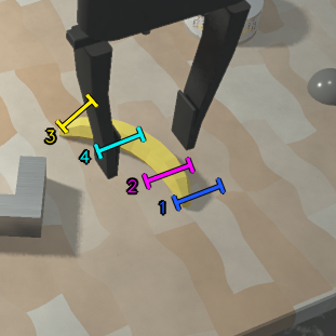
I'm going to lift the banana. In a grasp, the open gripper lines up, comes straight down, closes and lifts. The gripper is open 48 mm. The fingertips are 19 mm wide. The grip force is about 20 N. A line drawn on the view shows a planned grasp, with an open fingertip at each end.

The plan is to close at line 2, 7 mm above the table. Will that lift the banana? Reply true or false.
true
